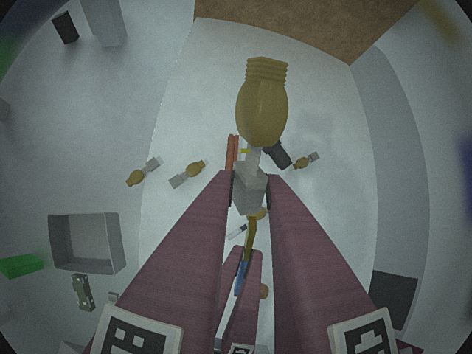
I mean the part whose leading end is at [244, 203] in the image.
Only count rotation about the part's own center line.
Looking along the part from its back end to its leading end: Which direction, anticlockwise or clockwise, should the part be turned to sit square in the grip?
Clockwise

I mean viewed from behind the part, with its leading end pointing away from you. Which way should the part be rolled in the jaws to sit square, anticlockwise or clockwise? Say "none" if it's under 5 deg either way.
Clockwise

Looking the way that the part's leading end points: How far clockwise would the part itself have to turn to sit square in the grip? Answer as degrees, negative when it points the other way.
22

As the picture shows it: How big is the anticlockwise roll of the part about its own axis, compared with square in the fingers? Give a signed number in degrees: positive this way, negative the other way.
22
